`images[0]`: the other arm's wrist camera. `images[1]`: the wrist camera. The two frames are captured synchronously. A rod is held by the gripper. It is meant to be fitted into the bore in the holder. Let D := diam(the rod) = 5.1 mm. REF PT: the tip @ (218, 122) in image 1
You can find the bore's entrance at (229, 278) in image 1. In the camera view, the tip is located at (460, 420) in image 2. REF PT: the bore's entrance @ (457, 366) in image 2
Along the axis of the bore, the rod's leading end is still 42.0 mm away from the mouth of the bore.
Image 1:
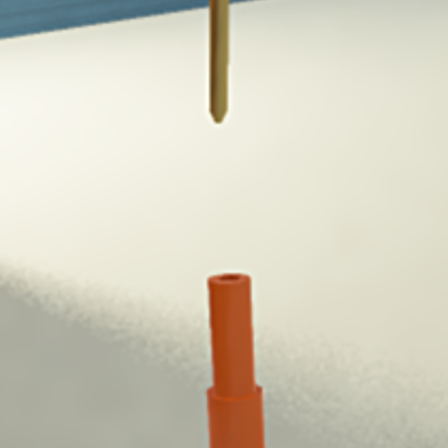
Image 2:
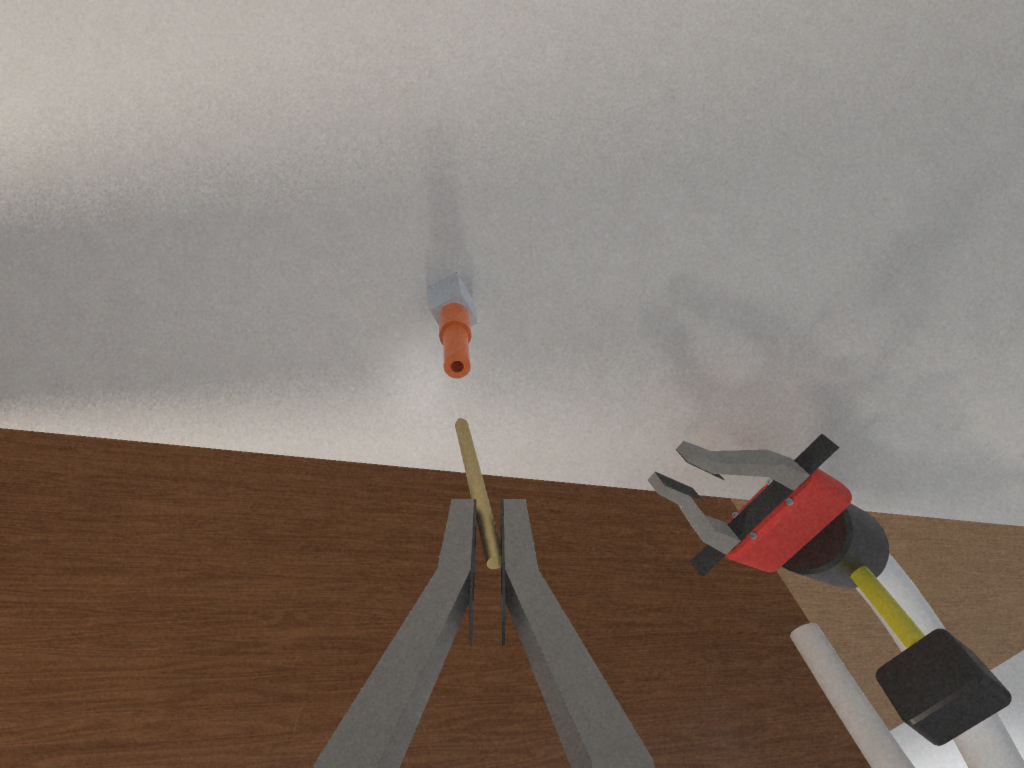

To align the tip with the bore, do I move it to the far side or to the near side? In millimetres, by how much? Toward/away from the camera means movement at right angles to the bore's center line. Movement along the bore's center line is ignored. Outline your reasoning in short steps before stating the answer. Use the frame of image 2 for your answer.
Image 2: tip at (460, 420), bore at (457, 366)
Image 1: tip at (218, 122), bore at (229, 278)
Let g be the gap along the axis, d the offset away from image 2's camera, and s the offset to the right in image 2
s ≈ 0.0 mm
In image 2 it looks 20.8 mm out along the axis: 0.47 g + 0.88 d = 20.8
In image 1 it looks 40.7 mm out along the axis: 0.97 g - 0.13 d - 0.19 s = 40.7
Solving: g = 42.1 mm, d = 1.1 mm
Answer: 1.1 mm to the near side

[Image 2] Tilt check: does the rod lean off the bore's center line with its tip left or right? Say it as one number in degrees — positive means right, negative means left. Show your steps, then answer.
Tip at (460, 420)
50 mm back along its center line: (482, 508)
If it were straight, that would be at (465, 511)
The difference has a component of 16.7 px right
At about 3.27 px/mm, that's 16.7 / 3.27 = 5.1 mm
Its tail end leans asin(5.1 / 50) = 6° that way, so its tip points left
Answer: -6
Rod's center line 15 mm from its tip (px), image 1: (218, 63)
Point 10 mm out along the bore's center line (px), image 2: (457, 377)
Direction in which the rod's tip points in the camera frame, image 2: [-0.21, -0.49, 0.84]
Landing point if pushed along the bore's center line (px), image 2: (457, 368)
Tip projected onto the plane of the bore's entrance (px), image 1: (225, 278)

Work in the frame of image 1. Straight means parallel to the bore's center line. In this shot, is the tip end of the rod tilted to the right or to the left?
It's tilted to the left.

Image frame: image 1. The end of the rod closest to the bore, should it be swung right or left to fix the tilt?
It should be swung right.
